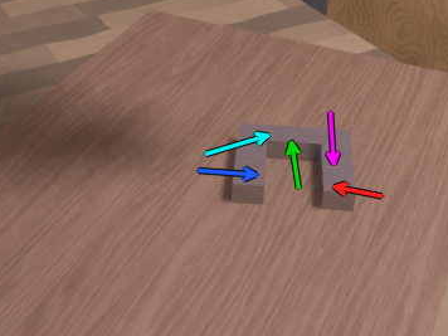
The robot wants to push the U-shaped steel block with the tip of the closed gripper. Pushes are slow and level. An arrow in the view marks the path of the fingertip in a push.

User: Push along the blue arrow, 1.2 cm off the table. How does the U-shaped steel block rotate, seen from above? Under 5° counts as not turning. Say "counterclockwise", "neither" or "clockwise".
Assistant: counterclockwise
